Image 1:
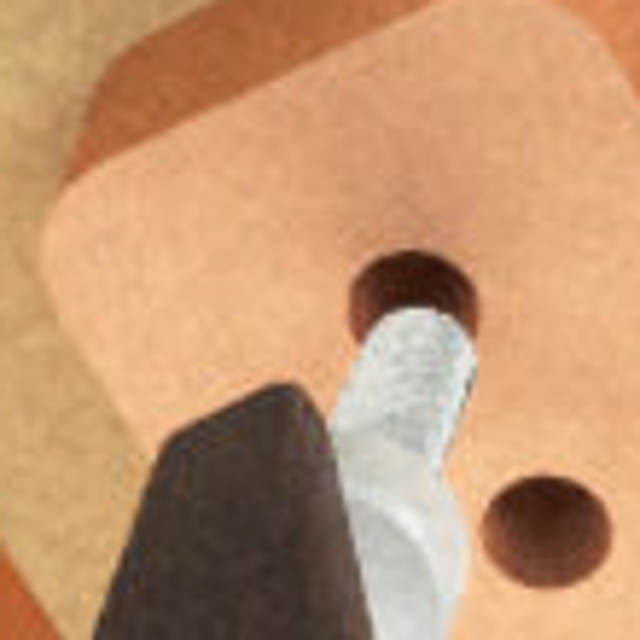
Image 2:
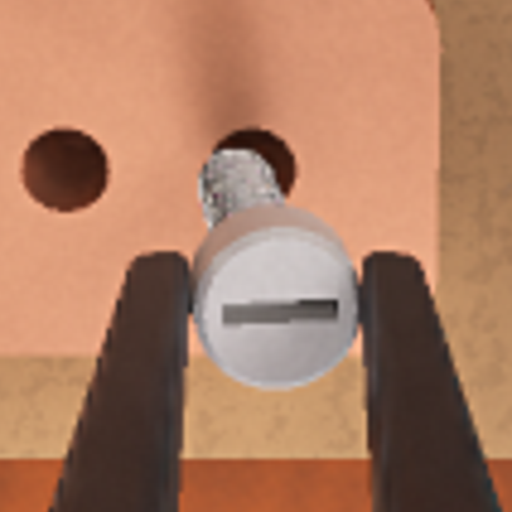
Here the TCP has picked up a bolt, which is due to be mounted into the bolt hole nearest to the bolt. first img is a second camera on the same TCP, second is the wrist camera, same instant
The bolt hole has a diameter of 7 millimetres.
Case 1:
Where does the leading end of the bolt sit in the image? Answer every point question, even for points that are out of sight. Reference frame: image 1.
(420, 360)
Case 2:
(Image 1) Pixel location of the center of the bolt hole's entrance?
(413, 311)
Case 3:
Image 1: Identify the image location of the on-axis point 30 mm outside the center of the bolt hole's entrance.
(370, 627)
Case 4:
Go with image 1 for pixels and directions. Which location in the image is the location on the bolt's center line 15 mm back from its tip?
(370, 483)
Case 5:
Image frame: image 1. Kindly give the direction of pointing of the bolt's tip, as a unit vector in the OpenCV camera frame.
[0.18, -0.30, 0.94]
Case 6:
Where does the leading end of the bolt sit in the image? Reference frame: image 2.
(234, 183)
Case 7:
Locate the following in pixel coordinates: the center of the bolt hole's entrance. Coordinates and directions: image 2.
(252, 170)
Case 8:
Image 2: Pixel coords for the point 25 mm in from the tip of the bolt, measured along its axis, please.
(276, 301)
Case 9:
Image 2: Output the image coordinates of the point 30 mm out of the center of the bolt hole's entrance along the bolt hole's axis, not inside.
(247, 329)
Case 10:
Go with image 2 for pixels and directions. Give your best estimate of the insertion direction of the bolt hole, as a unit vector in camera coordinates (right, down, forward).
[0.00, -0.26, 0.97]
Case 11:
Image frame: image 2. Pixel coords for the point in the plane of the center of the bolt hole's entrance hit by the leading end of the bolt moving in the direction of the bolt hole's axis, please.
(235, 169)
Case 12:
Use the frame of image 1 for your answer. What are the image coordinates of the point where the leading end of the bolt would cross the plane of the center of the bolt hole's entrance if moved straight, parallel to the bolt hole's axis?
(424, 332)
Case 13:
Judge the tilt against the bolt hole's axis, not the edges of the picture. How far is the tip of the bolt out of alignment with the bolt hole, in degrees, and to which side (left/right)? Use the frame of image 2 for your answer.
7 degrees, left
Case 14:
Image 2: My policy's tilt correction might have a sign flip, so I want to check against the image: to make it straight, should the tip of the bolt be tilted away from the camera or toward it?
The tip should be tilted toward the camera.
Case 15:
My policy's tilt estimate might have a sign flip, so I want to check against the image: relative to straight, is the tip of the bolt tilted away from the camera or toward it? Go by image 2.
The tip is tilted away from the camera.
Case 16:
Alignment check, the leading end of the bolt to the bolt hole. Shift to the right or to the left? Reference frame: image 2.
right
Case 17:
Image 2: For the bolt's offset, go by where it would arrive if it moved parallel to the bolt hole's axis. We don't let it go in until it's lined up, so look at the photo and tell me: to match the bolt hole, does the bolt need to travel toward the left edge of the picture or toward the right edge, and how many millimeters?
Toward the right edge, 1 mm
